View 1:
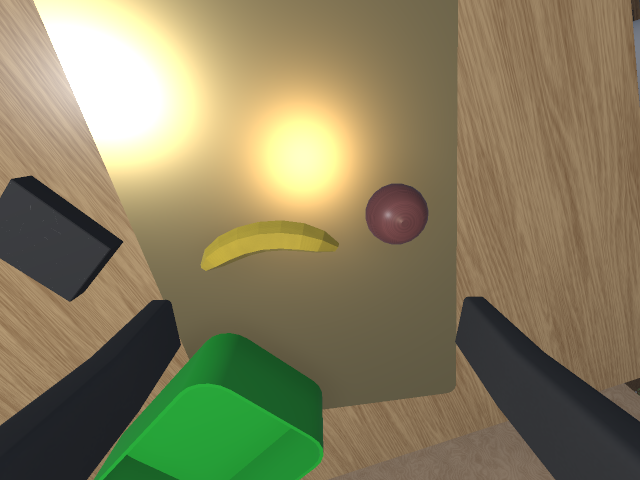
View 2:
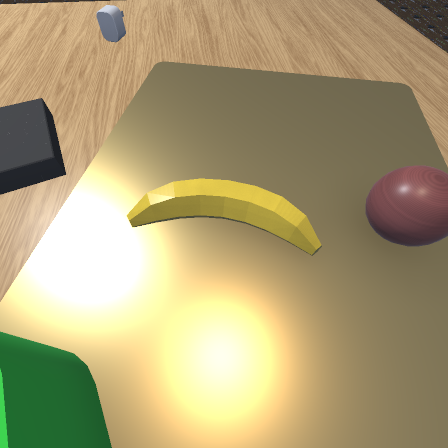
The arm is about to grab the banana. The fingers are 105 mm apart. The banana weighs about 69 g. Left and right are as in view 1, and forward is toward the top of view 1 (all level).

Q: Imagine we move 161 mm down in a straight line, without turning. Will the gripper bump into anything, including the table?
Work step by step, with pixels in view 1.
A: Path of the gripper's tip: (318, 322) to (317, 208)
Height above the table: 190 mm to 28 mm
After 138 mm, a finger hits the ball at (390, 221).
Answer: Yes.
